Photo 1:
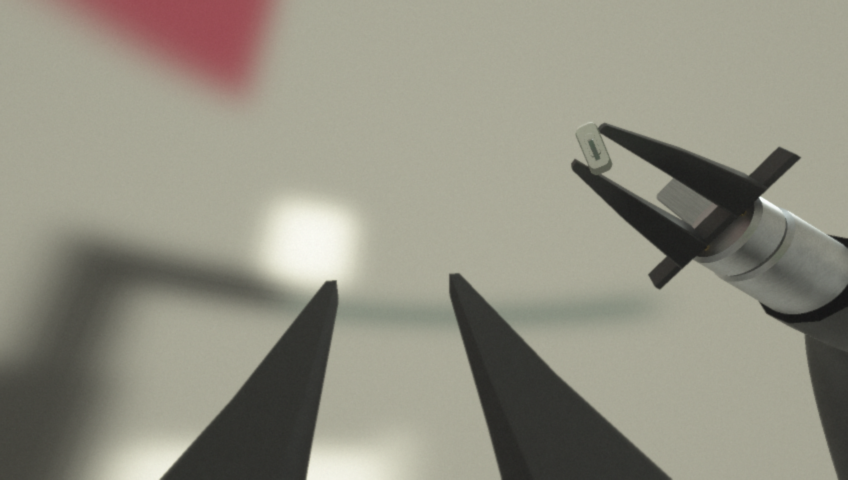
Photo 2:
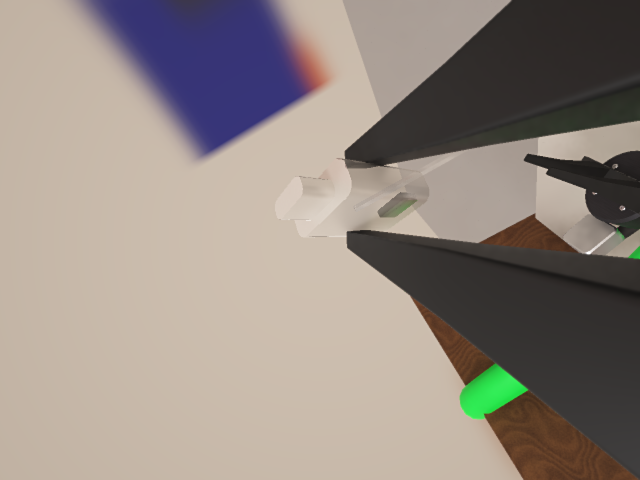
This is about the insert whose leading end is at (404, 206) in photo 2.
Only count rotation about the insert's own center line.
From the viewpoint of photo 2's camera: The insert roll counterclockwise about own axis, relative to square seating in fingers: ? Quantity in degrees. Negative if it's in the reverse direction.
31.6
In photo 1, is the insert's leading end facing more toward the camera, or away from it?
toward
